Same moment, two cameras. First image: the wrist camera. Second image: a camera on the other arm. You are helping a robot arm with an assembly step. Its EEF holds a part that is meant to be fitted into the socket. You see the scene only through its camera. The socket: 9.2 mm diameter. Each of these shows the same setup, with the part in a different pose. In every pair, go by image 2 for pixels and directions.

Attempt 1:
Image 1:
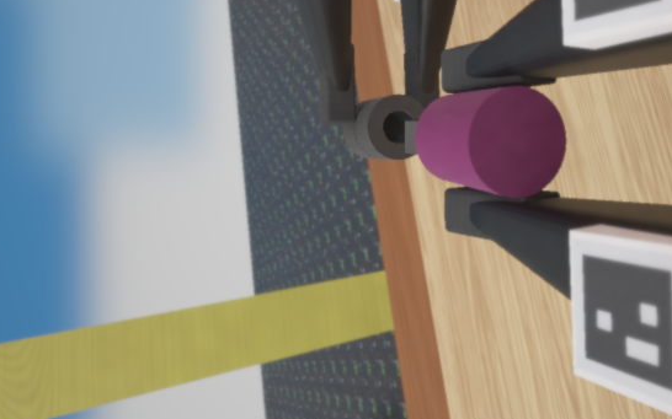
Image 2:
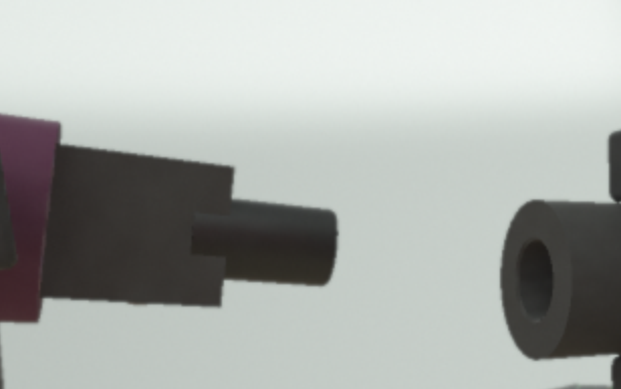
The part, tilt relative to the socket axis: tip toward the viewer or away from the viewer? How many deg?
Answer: toward, 2°
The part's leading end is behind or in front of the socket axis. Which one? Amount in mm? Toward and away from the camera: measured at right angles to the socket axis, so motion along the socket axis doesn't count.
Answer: behind, 2.8 mm
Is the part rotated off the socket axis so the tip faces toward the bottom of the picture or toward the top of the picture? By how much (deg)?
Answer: down, 5°

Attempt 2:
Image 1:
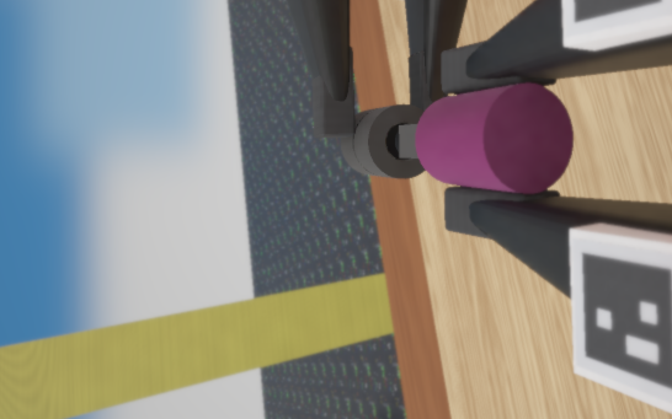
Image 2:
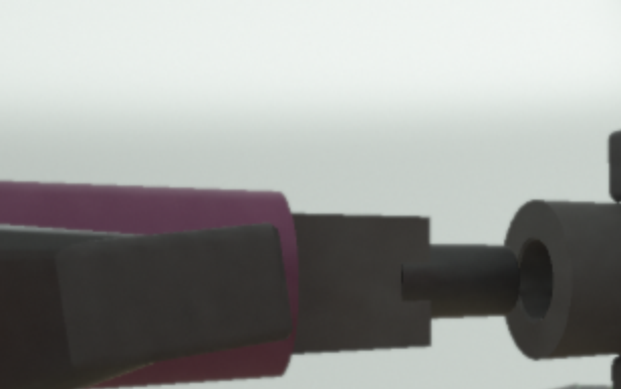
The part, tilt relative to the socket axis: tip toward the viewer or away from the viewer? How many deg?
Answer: 0°
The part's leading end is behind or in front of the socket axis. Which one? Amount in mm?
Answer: 0.0 mm
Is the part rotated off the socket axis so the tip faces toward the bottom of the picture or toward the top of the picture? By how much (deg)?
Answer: 0°

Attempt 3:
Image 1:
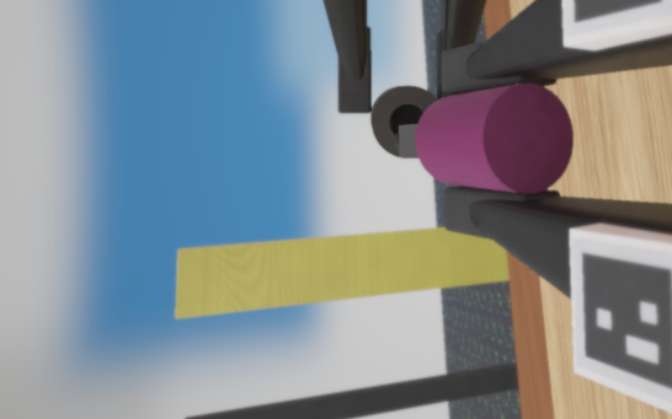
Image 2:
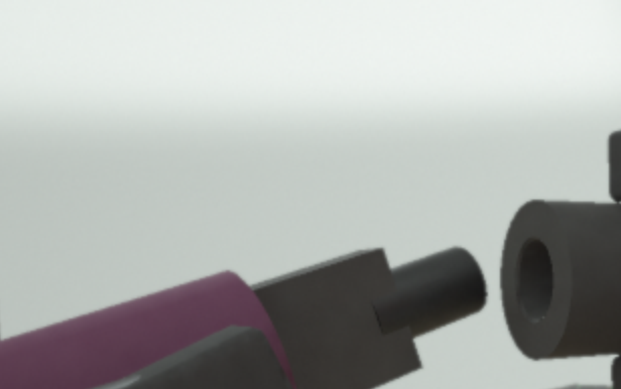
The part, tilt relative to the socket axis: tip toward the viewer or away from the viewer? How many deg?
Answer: away, 6°
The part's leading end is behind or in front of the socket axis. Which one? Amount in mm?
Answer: behind, 4.2 mm
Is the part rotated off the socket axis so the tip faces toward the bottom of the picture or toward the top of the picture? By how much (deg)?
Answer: up, 18°

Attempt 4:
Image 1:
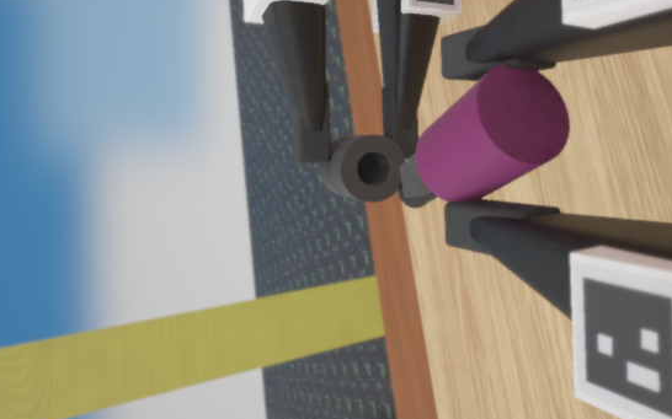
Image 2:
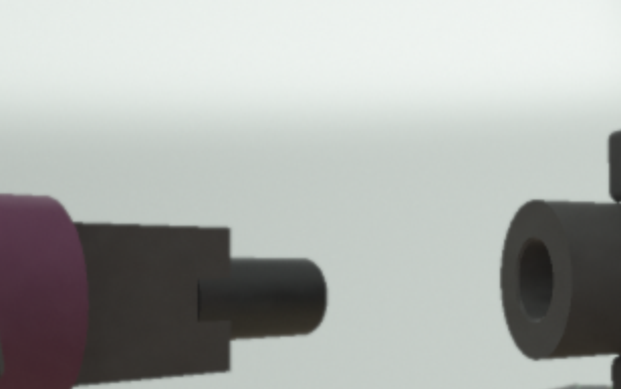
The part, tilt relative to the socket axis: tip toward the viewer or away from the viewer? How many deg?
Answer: away, 19°
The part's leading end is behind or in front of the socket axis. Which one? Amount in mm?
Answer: behind, 4.9 mm

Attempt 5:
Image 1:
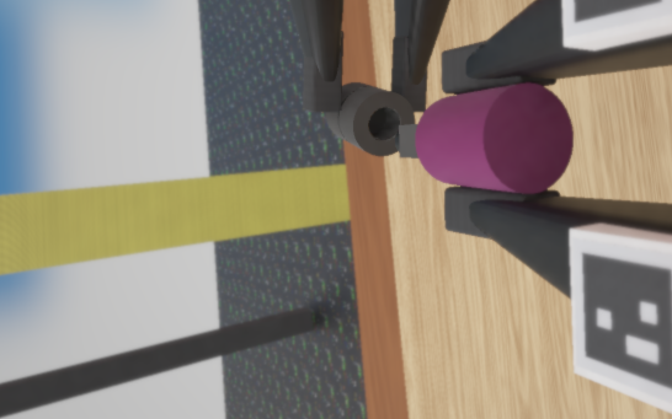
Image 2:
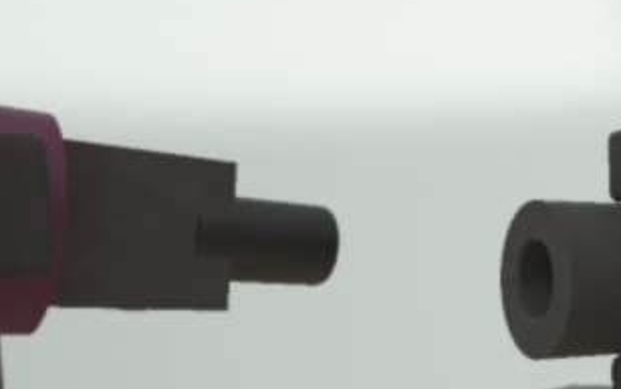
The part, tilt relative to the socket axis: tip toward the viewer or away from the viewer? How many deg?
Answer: away, 12°
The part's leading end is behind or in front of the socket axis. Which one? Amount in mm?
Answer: behind, 0.2 mm
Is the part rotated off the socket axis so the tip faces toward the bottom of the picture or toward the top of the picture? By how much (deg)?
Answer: down, 4°

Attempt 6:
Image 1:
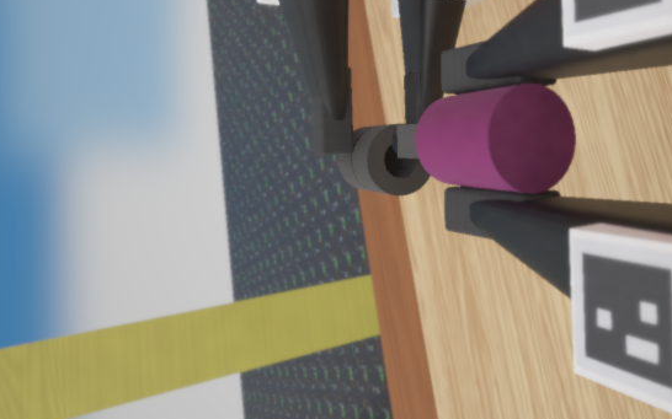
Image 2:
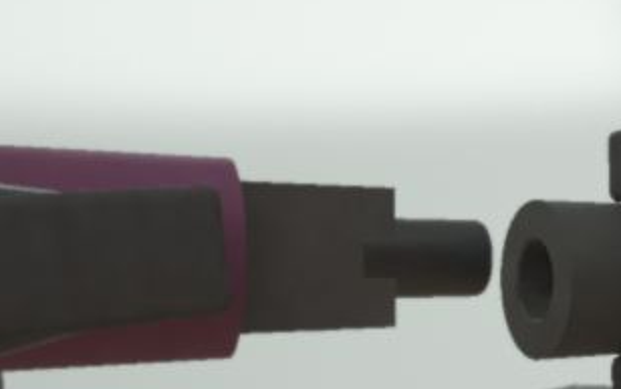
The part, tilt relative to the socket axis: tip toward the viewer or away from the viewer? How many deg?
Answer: 0°
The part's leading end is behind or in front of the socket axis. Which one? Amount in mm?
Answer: in front, 4.5 mm
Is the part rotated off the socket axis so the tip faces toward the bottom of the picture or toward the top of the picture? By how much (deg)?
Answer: 0°
